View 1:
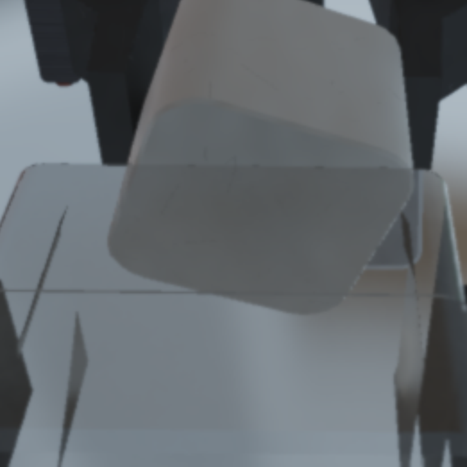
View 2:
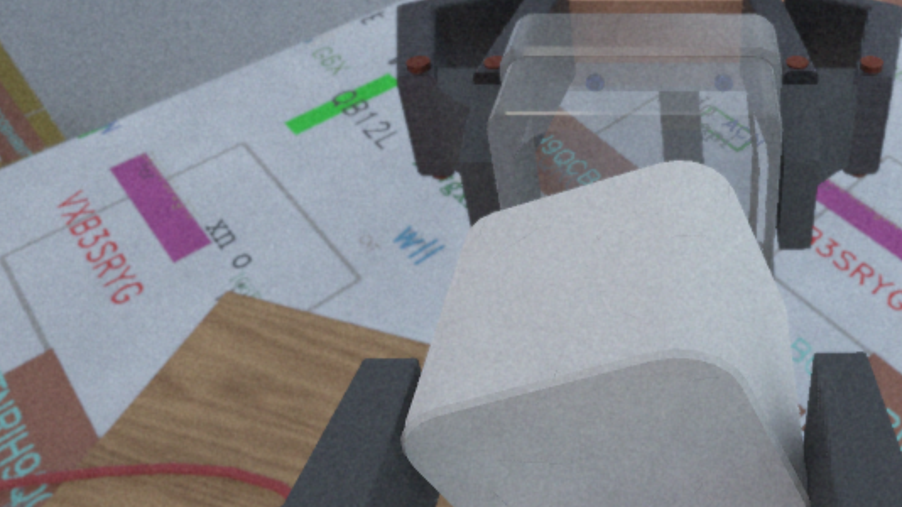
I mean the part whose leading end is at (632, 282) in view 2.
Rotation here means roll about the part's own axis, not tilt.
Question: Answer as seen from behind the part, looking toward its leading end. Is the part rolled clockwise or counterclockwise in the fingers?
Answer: counterclockwise
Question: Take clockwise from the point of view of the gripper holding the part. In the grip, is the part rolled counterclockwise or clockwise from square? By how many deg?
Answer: counterclockwise, 20 degrees
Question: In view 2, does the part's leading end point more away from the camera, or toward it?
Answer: away
